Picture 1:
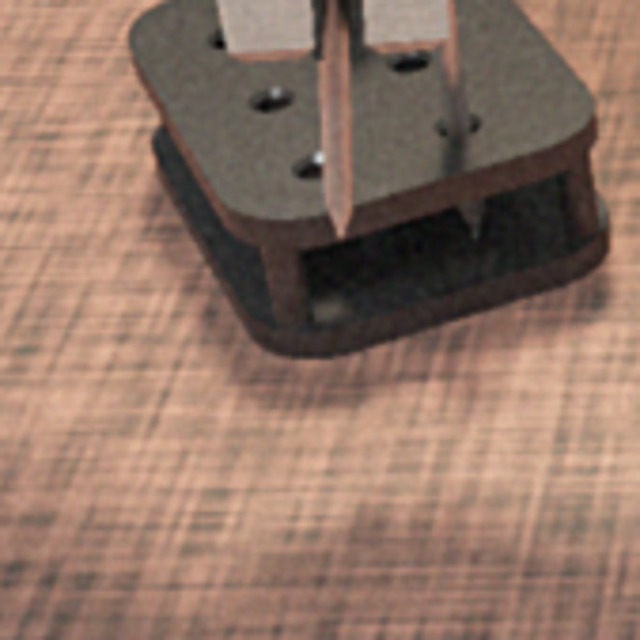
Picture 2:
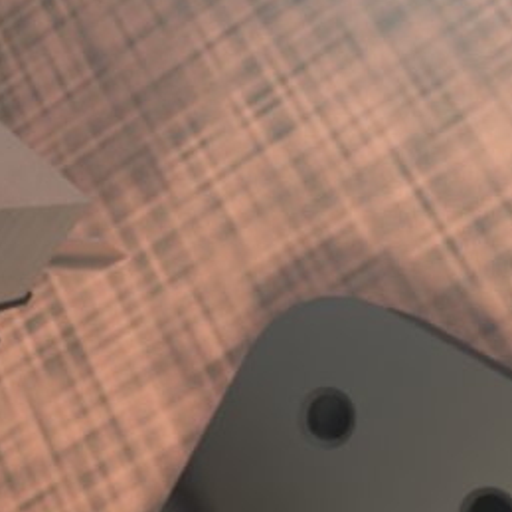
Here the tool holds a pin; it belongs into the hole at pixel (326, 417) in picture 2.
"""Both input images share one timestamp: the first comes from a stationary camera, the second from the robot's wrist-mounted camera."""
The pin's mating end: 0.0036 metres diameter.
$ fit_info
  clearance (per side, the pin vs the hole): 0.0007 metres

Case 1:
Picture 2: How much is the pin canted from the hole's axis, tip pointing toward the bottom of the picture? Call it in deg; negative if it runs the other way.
-6
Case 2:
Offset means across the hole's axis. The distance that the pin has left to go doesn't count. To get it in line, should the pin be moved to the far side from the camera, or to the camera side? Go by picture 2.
To the camera side, 22.9 mm.
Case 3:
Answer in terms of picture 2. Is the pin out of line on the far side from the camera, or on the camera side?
On the far side from the camera, 22.9 mm.
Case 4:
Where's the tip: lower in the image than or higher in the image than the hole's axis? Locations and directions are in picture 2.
higher
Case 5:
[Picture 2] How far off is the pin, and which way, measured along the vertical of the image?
15.1 mm toward the top
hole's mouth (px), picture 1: (316, 167)
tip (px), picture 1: (341, 235)
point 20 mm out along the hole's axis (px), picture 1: (291, 35)
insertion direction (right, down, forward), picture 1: [0.03, 0.83, 0.55]
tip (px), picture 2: (125, 256)
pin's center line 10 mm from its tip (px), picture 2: (68, 254)
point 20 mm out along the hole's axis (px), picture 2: (259, 428)
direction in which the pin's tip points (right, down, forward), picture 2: [0.32, 0.09, 0.94]
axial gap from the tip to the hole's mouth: 6.2 mm
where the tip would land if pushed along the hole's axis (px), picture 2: (151, 263)
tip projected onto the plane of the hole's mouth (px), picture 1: (349, 277)
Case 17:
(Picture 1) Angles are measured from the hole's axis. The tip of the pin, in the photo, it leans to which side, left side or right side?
left
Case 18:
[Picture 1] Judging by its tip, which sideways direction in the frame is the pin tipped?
Left
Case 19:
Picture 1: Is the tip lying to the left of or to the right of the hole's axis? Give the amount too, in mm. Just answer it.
right, 1.5 mm
